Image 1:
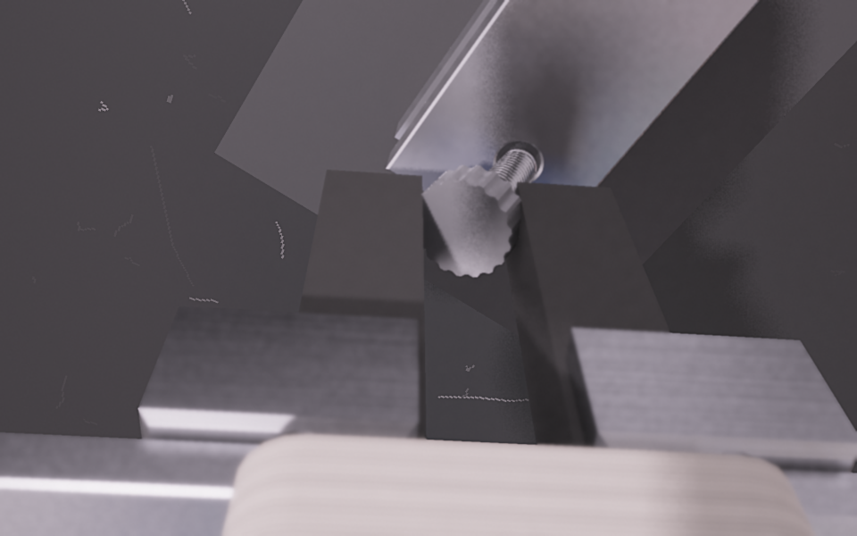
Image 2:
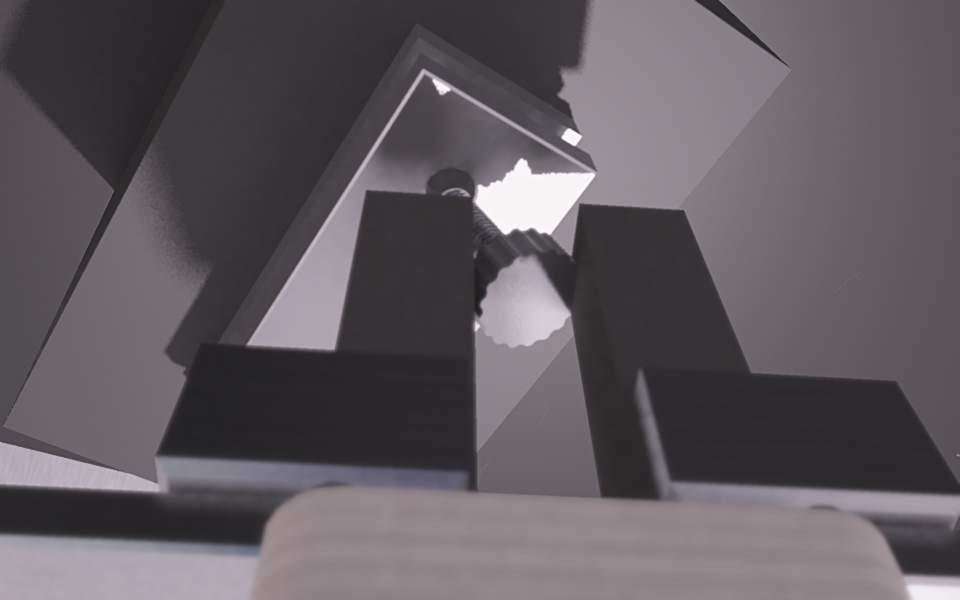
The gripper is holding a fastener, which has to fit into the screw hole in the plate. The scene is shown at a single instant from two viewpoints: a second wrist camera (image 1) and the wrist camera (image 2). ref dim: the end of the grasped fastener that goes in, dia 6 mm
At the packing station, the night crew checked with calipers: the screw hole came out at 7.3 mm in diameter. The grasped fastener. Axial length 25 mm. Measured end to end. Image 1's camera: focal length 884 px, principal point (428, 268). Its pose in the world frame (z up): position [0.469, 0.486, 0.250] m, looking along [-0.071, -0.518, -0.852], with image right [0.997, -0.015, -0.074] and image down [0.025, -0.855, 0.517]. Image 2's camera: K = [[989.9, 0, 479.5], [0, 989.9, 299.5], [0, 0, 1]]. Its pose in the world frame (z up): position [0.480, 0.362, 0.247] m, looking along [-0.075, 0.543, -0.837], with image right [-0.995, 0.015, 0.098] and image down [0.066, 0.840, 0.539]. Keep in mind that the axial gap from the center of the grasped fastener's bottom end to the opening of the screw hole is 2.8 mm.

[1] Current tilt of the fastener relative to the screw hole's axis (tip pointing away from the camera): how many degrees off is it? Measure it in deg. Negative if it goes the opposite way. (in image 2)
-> -6

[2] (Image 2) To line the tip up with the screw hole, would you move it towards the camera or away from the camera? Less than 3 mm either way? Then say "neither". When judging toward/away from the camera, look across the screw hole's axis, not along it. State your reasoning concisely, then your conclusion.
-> Image 2: tip at (451, 205), screw hole at (450, 192)
Image 1: tip at (519, 166), screw hole at (518, 163)
Let g be the gap along the axis, d the offset away from image 2's camera, and s the offset to the right in image 2
s ≈ -0.2 mm
In image 2 it looks 1.9 mm out along the axis: 0.45 g + 0.89 d = 1.9
In image 1 it looks 0.5 mm out along the axis: 0.41 g - 0.91 d + 0.04 s = 0.5
Solving: g = 2.8 mm, d = 0.7 mm
So: neither

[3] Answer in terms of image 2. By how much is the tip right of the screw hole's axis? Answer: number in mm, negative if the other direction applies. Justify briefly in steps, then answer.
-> Tip at (451, 205), screw hole at (450, 192)
Gap along the axis ≈ 2.8 mm
Pushed straight in, it lands at (450, 196)
Its miss has a component of 1.4 px left
Scale that way ≈ 6.91 px/mm
Offset = 1.4 / 6.91 = 0.2 mm
So: -0.2

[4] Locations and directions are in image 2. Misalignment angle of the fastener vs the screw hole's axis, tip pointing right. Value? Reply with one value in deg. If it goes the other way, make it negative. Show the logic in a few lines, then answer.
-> Tip at (451, 205)
20 mm back along its center line: (514, 278)
If it were straight, that would be at (463, 278)
The difference has a component of 50.3 px right
At about 7.89 px/mm, that's 50.3 / 7.89 = 6.4 mm
Its tail end leans asin(6.4 / 20) = 19° that way, so its tip points left
So: -19
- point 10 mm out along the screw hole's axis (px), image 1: (519, 190)
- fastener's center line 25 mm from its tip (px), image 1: (461, 229)
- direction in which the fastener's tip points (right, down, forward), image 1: [0.40, -0.43, 0.81]
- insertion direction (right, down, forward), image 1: [0.07, -0.52, 0.85]
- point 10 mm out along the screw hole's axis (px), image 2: (456, 225)
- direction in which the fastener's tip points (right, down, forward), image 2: [-0.42, -0.53, 0.73]
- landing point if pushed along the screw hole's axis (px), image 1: (519, 158)

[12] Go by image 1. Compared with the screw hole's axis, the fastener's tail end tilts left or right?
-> left

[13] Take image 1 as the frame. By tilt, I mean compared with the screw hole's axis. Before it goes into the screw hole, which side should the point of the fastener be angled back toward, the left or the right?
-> It should be angled back toward the left.
